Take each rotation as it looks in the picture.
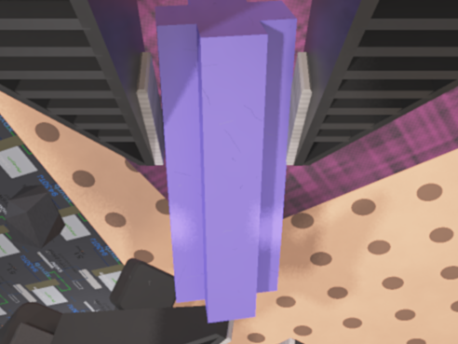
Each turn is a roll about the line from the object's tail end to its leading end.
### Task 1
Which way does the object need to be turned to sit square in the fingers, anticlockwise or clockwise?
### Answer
clockwise
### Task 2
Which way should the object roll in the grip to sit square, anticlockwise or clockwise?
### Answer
clockwise
